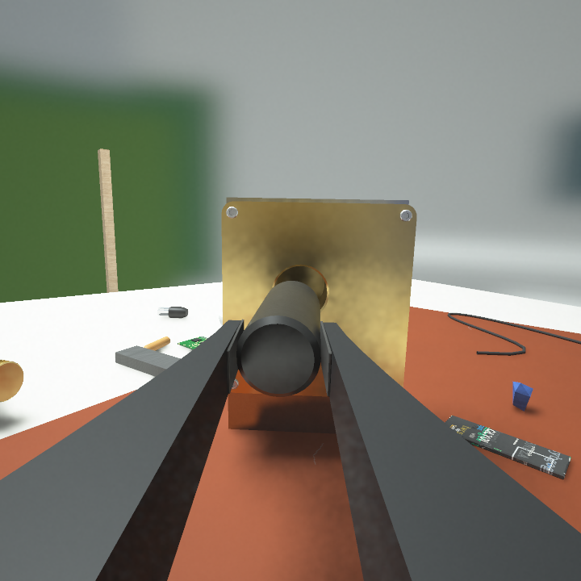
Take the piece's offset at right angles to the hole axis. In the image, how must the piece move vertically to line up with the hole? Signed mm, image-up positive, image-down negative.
+4.2 mm
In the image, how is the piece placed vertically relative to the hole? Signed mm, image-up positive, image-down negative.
-4.2 mm
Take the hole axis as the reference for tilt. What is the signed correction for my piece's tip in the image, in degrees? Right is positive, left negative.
-2°
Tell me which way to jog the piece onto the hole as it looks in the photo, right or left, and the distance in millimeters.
Right, 3.7 millimeters
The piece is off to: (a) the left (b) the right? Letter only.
a
